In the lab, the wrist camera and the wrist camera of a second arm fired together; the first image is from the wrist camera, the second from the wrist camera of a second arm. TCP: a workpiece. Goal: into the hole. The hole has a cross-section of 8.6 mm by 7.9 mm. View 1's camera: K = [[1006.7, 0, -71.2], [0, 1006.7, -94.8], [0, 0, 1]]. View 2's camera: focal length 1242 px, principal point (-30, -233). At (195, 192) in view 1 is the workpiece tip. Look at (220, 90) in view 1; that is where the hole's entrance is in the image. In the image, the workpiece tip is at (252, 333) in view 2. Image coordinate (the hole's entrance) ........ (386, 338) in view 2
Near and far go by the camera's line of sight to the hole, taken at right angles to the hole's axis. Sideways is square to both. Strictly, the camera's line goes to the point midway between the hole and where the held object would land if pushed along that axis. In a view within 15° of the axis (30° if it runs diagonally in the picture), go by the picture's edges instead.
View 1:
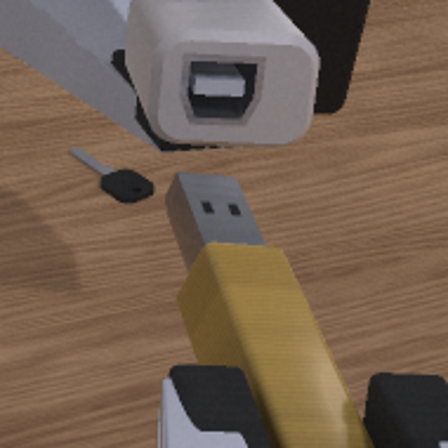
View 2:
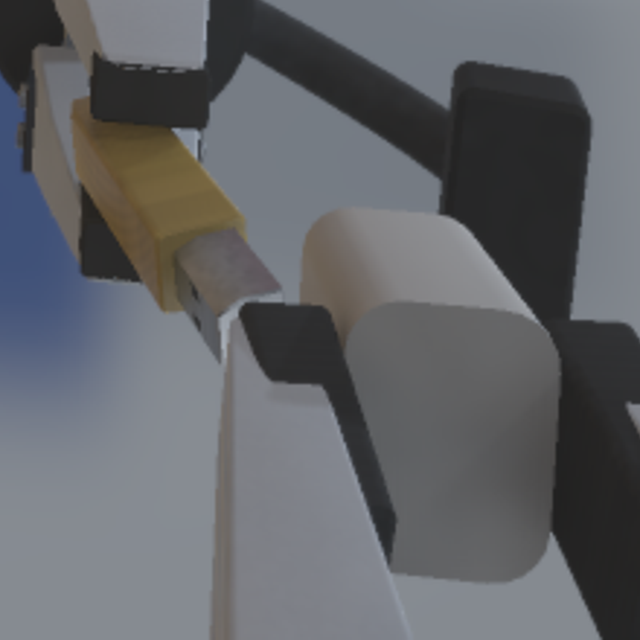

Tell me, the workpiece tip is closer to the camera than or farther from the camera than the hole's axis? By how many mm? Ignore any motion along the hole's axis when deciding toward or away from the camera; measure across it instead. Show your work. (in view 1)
Tip at (195, 192), hole at (220, 90)
Gap along the axis ≈ 6.1 mm
Pushed straight in, it lands at (185, 168)
Its miss has a component of 56.7 px farther from the camera
Scale that way ≈ 6.97 px/mm
Offset = 56.7 / 6.97 = 8.1 mm
Answer: farther, 8.1 mm

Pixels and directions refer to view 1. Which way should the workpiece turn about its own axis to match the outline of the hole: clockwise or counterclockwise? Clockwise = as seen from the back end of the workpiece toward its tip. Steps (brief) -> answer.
Across its tip, its midline runs from (166, 190) to (224, 195)
Matched to the hole, that would run from (164, 193) to (225, 191)
So it's rolled about 10° clockwise
Answer: counterclockwise

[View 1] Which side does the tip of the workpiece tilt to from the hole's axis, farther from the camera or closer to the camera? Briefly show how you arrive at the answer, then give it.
Tip at (195, 192)
30 mm back along its center line: (287, 421)
If it were straight, that would be at (264, 350)
The difference has a component of 88.5 px farther from the camera
At about 8.65 px/mm, that's 88.5 / 8.65 = 10.2 mm
Its back end leans asin(10.2 / 30) = 20° that way, so its tip points closer to the camera
Answer: closer

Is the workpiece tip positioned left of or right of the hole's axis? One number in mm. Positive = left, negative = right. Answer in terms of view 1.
8.8
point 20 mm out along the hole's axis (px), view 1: (266, 165)
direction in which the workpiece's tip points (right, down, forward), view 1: [-0.09, -0.54, 0.84]
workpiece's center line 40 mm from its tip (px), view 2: (119, 147)
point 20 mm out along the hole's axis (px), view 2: (343, 251)
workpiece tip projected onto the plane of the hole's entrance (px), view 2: (261, 363)

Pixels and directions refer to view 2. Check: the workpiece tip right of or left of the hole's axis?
left

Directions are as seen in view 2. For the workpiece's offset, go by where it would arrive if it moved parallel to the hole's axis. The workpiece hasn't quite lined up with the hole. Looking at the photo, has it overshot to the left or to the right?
It has overshot to the left.

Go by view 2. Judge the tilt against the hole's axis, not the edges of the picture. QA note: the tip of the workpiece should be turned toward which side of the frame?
Left

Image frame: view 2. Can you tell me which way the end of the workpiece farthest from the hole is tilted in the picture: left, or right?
Left
